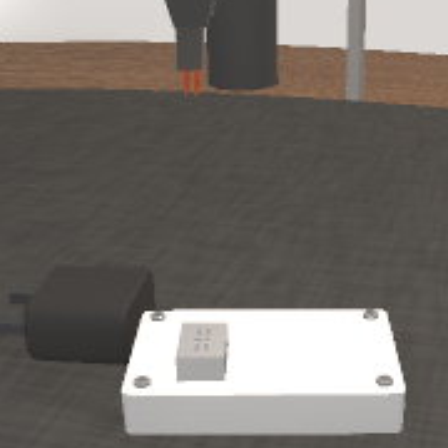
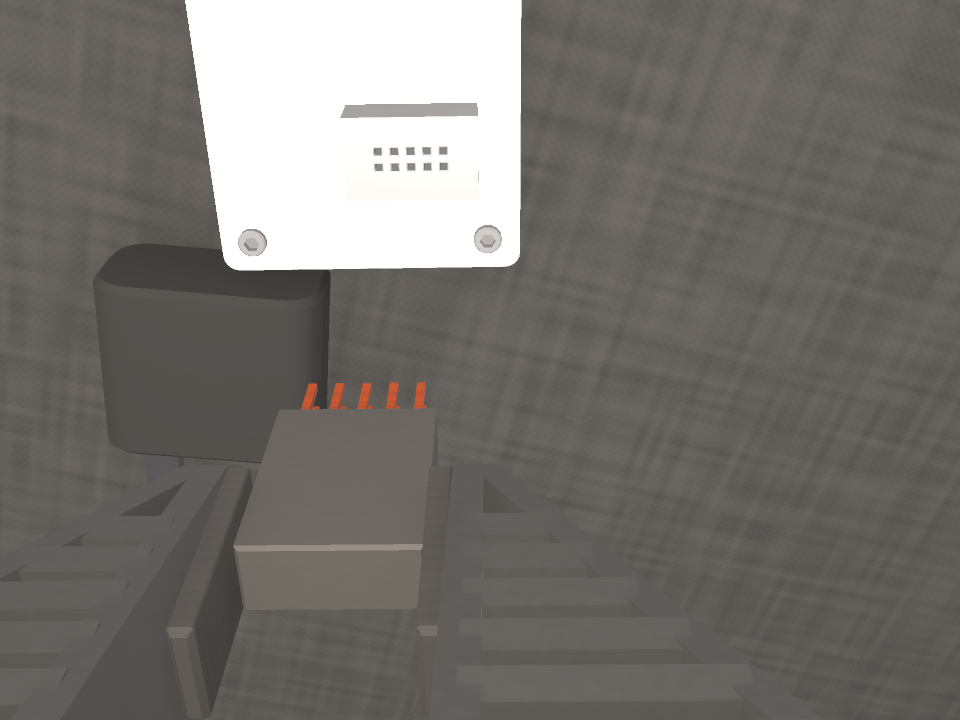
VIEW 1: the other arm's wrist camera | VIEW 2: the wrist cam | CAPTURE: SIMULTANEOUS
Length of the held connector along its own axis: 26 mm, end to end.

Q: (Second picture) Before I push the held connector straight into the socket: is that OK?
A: Yes. It's lined up and straight, so slide it straight in.
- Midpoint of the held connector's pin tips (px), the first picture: (192, 90)
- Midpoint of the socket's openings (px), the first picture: (202, 339)
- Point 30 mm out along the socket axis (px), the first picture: (197, 241)
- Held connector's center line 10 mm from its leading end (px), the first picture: (191, 52)
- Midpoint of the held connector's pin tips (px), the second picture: (368, 397)
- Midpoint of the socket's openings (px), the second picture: (410, 159)
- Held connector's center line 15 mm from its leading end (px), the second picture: (349, 492)
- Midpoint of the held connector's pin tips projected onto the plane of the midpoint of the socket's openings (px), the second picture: (410, 158)
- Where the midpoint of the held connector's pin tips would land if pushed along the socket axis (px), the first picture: (202, 339)
